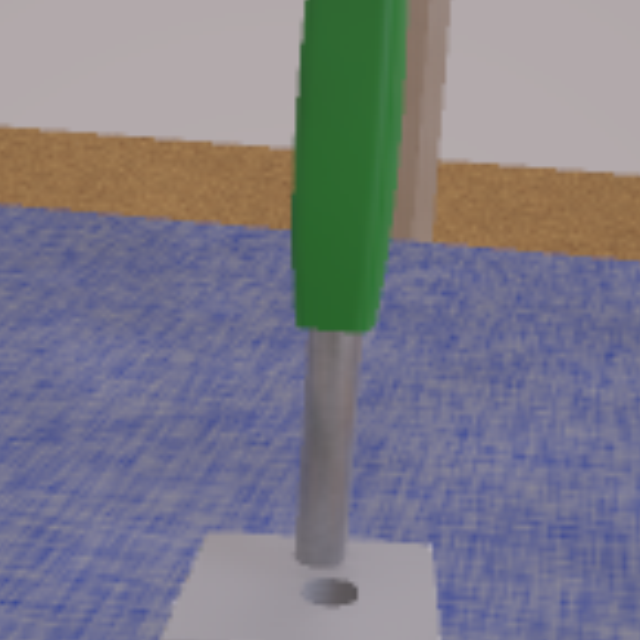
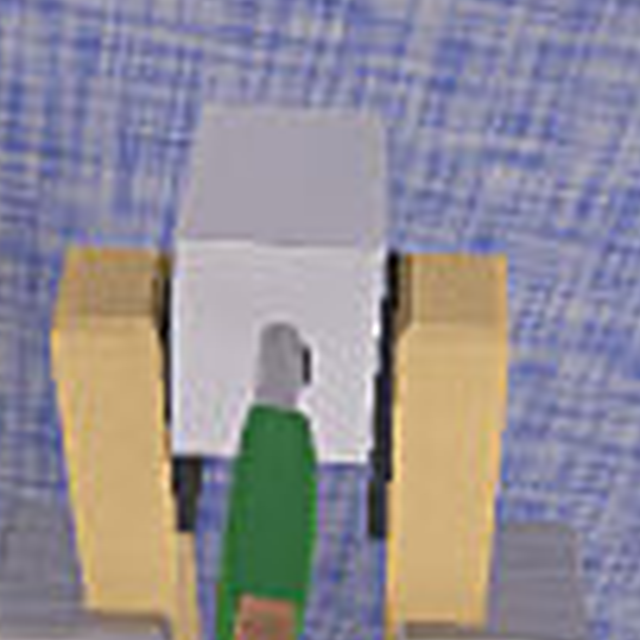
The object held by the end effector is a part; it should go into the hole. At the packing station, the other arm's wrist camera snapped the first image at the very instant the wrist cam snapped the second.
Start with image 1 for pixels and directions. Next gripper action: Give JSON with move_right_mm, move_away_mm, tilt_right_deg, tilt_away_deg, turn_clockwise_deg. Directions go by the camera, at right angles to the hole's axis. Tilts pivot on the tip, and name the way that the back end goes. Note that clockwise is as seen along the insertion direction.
{"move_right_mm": 0.7, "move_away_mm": -2.6, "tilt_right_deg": -1, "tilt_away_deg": -3, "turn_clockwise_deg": -7}
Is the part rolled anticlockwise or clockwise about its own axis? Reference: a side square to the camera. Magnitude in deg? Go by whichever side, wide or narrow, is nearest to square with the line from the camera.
Can't tell exactly from this view: somewhere between 27.0° clockwise and 4.0° anticlockwise. I'd look again from closer, or from another side.
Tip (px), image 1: (320, 557)
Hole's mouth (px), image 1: (329, 591)
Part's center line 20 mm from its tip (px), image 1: (340, 258)
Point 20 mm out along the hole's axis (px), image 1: (345, 287)
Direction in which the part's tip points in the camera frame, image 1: [-0.06, 0.96, 0.26]
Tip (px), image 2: (279, 346)
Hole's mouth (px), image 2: (289, 366)
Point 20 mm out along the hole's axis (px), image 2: (277, 502)
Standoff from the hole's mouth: 1.4 mm
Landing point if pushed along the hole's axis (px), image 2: (280, 338)
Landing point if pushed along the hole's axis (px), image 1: (319, 577)
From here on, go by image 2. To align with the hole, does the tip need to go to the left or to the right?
Right
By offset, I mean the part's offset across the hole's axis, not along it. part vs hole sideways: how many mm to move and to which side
0.9 mm, right
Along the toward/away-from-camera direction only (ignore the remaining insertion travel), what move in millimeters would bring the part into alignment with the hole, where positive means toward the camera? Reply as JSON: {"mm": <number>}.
{"mm": -2.5}
